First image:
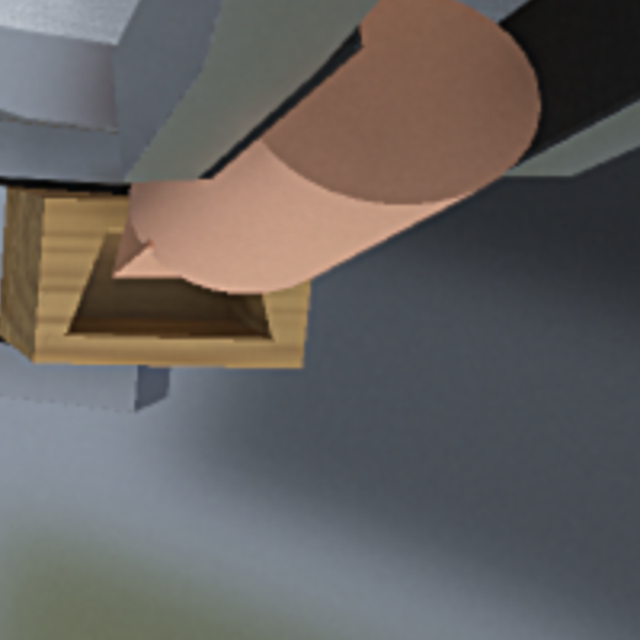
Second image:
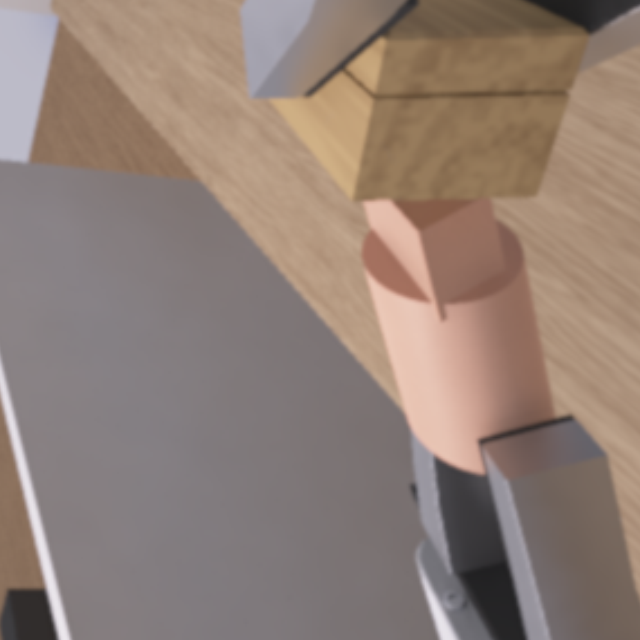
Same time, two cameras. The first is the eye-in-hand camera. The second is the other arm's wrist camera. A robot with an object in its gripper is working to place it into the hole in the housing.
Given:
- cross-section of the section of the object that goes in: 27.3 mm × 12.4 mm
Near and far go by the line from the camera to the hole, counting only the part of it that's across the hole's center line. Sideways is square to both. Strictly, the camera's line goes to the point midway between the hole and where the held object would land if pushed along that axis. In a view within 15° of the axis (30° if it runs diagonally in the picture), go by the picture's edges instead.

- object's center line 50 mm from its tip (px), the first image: (377, 103)
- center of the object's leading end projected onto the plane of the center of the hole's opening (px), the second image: (432, 134)
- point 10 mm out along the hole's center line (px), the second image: (367, 189)
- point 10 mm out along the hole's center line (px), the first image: (202, 295)
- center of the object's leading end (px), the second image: (420, 181)
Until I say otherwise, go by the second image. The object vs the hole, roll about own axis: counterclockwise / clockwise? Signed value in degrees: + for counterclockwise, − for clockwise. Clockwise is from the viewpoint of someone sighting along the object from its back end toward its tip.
2
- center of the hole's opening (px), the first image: (175, 284)
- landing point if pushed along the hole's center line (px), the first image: (178, 229)
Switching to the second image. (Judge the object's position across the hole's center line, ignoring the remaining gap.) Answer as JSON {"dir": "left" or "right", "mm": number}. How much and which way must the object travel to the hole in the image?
{"dir": "left", "mm": 7.5}
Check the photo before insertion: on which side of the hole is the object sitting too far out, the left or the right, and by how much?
The right, 7.5 mm
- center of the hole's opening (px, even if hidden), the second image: (379, 135)
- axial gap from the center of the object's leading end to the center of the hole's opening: 8.6 mm
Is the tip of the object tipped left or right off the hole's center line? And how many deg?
left, 21 degrees
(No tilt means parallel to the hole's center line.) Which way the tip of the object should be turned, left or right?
It should be turned to the right.
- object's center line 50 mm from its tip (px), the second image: (474, 403)
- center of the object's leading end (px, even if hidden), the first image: (201, 236)
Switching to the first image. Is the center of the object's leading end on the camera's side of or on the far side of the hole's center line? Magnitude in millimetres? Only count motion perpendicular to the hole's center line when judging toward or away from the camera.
camera's side, 2.7 mm
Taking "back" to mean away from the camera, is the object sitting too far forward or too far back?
too far forward
